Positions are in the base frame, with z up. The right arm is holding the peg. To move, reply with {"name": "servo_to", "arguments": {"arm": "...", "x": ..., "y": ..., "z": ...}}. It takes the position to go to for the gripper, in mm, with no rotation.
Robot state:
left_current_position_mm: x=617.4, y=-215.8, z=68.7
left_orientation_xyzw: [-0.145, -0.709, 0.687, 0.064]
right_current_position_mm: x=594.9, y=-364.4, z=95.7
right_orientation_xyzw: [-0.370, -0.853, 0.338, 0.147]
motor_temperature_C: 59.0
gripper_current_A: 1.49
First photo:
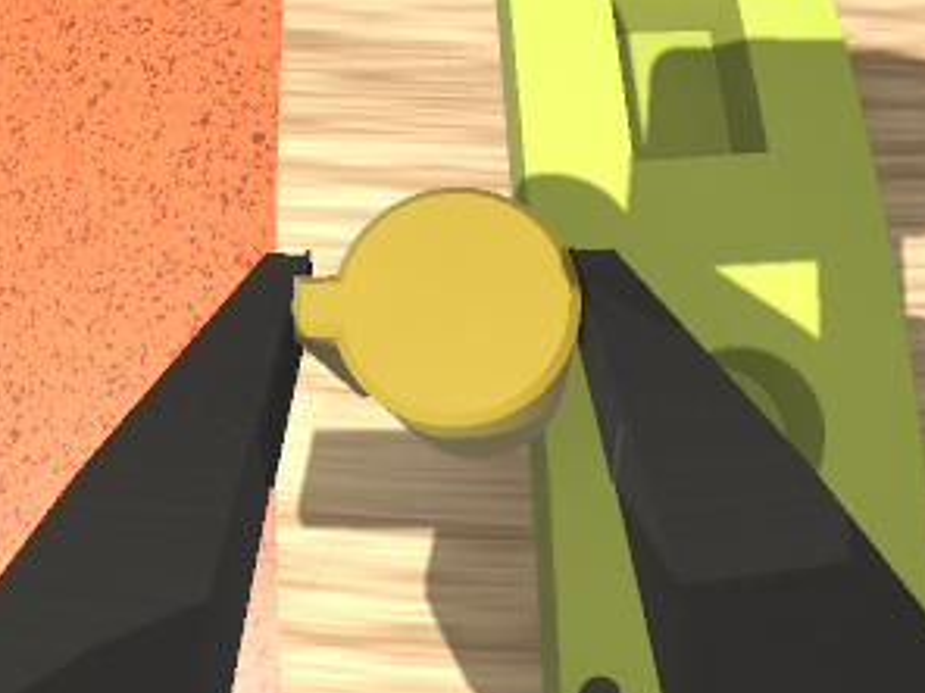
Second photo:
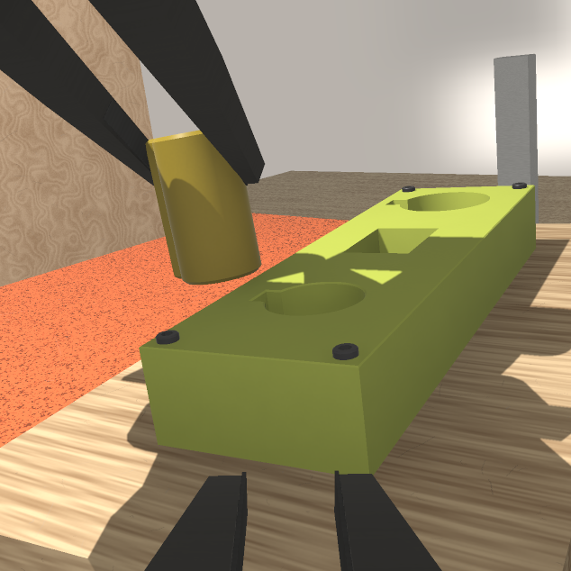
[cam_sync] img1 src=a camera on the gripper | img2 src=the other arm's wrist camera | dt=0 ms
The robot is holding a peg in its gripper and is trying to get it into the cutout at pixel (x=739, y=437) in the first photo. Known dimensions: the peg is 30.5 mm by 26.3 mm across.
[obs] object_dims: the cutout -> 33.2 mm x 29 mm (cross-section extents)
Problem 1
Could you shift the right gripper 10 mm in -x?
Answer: {"name": "servo_to", "arguments": {"arm": "right", "x": 584.9, "y": -364.4, "z": 95.7}}
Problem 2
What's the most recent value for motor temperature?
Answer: 59.0 C
